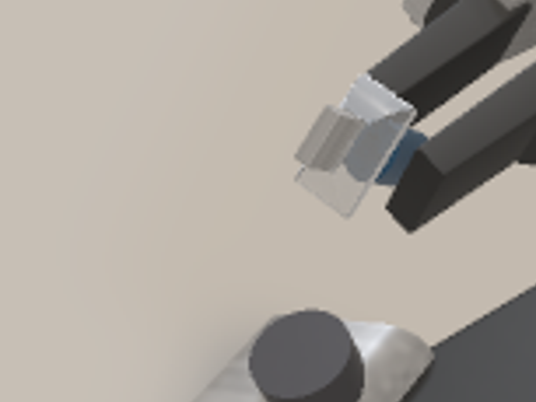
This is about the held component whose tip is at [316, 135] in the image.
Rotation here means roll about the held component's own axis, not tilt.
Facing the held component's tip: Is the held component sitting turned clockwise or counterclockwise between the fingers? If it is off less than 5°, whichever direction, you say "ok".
Counterclockwise
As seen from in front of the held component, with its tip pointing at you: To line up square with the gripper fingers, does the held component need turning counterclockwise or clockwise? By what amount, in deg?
12° clockwise
